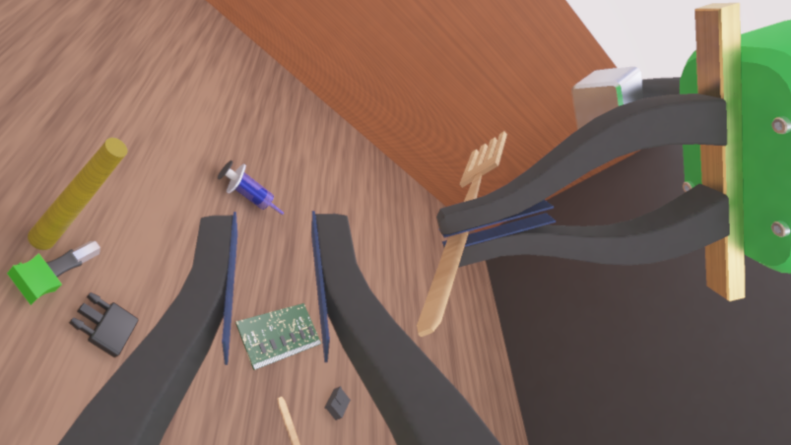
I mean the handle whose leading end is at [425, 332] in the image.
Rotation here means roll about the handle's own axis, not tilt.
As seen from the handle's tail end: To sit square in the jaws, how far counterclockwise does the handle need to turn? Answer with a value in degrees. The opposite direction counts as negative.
26

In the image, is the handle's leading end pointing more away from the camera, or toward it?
toward
